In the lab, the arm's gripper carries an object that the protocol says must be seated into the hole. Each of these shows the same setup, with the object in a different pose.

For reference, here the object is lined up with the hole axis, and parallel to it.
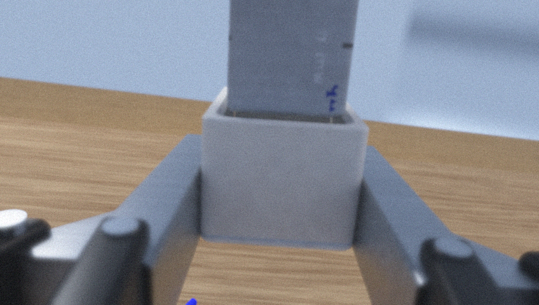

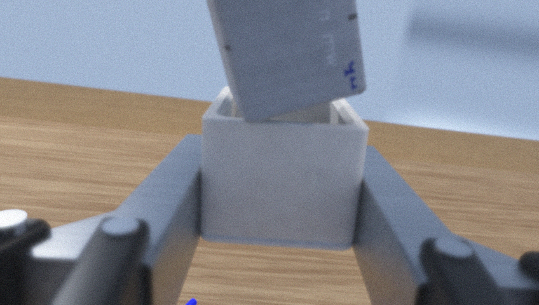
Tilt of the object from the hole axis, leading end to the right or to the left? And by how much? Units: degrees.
16 degrees right
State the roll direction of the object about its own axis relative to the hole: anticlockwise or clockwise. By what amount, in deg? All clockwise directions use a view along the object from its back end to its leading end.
12 degrees anticlockwise
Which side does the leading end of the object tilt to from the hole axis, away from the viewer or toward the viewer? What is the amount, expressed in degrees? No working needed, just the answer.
6 degrees away
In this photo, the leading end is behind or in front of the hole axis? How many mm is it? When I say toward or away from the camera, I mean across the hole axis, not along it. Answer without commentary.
6.0 mm in front
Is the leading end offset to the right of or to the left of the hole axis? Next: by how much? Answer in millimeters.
1.1 mm right
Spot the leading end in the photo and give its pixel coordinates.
(289, 91)

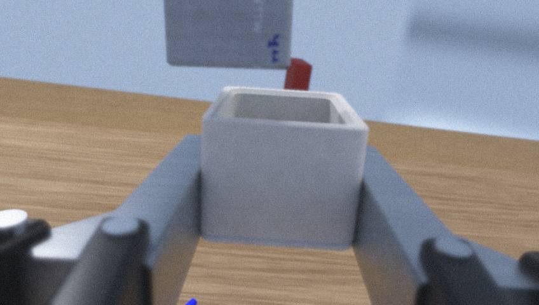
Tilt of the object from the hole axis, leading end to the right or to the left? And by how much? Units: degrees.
2 degrees right
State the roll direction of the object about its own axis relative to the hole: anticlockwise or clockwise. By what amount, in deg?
1 degree clockwise
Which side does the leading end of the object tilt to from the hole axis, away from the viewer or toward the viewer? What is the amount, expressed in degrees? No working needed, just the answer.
1 degree away
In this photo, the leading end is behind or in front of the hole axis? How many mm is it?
0.4 mm in front
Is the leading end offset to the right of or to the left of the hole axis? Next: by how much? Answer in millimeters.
12.1 mm left
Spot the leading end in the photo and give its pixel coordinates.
(235, 59)

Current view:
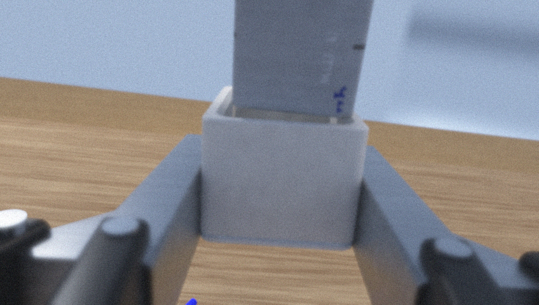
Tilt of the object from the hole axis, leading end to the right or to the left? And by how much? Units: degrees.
1 degree left
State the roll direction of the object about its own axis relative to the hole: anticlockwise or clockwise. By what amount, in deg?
4 degrees clockwise
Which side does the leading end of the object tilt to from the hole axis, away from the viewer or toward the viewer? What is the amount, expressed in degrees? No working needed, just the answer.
10 degrees away
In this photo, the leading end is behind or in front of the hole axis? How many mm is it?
1.9 mm in front
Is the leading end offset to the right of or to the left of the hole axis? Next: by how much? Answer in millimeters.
2.2 mm right
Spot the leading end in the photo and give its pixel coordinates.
(294, 88)

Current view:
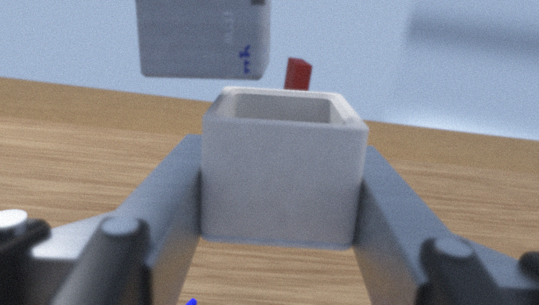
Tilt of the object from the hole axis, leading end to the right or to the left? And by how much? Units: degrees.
2 degrees right
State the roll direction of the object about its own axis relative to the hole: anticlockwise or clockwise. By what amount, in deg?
2 degrees clockwise
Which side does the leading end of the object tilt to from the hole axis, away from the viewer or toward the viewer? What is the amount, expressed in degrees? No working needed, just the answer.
0 degrees
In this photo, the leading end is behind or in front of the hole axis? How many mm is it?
0.1 mm in front
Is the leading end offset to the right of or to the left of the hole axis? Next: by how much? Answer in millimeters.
17.1 mm left
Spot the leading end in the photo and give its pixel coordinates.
(213, 70)

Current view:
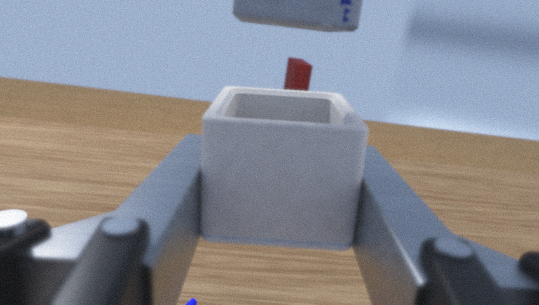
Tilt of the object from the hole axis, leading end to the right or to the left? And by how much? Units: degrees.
3 degrees left
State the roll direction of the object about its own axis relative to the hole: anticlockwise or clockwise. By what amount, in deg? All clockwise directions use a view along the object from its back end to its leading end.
2 degrees anticlockwise
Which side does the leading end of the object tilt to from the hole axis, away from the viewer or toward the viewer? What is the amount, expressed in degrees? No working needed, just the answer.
3 degrees toward
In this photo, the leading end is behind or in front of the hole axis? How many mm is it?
0.0 mm
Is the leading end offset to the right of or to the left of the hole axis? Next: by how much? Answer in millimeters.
0.0 mm
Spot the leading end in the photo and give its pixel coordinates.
(289, 25)

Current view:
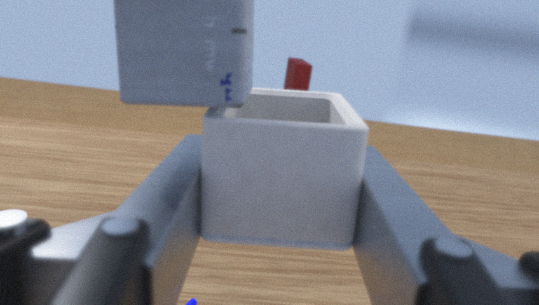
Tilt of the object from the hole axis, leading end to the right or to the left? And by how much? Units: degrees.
2 degrees right
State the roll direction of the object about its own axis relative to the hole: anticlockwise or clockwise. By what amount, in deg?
0 degrees
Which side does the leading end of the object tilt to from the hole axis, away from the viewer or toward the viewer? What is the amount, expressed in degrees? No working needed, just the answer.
3 degrees toward
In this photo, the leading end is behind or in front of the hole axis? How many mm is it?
2.2 mm in front
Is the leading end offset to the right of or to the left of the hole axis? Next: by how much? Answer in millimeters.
21.0 mm left
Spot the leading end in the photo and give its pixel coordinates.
(195, 95)

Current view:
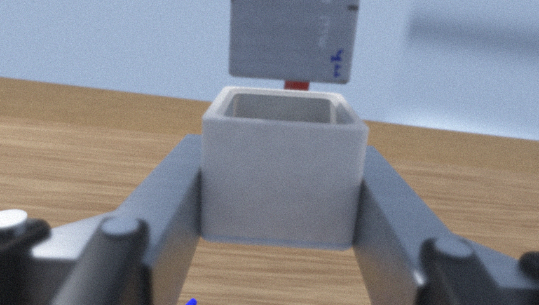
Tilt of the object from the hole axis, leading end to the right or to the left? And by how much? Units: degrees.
0 degrees
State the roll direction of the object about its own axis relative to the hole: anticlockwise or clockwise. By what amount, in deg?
0 degrees
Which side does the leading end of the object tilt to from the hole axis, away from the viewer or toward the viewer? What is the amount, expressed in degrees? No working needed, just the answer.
0 degrees
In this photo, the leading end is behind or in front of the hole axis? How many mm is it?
0.0 mm
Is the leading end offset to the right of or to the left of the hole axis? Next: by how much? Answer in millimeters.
0.2 mm right
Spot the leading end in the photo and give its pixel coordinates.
(287, 71)
